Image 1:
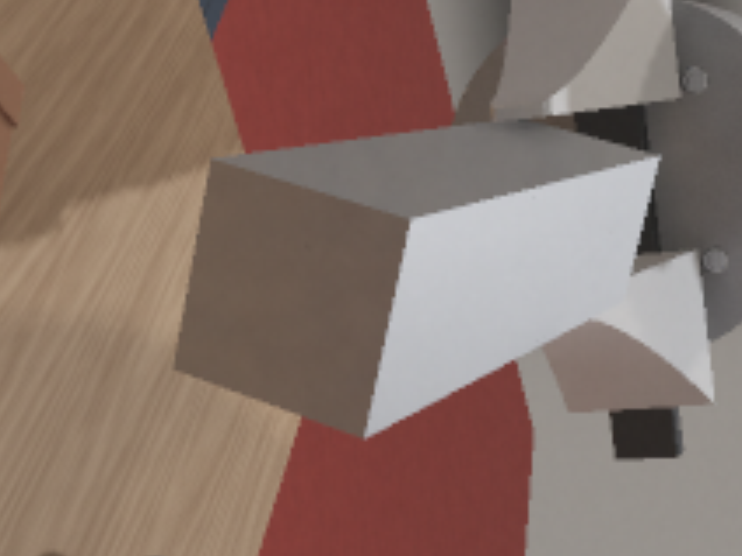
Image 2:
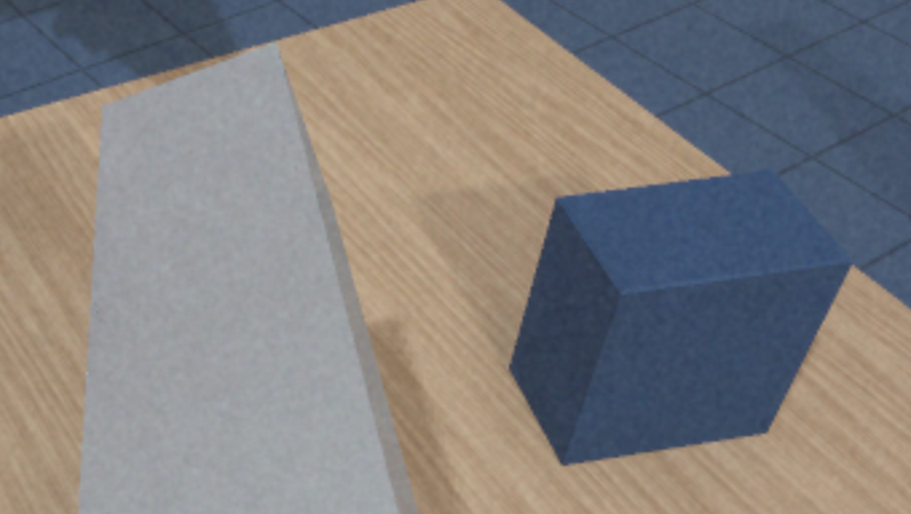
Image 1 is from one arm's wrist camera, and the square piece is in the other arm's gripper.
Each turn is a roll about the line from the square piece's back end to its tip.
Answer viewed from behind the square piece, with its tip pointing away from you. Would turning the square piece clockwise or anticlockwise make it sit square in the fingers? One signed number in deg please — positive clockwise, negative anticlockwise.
21
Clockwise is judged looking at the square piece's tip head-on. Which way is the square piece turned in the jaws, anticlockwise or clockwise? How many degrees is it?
Clockwise, 21 degrees
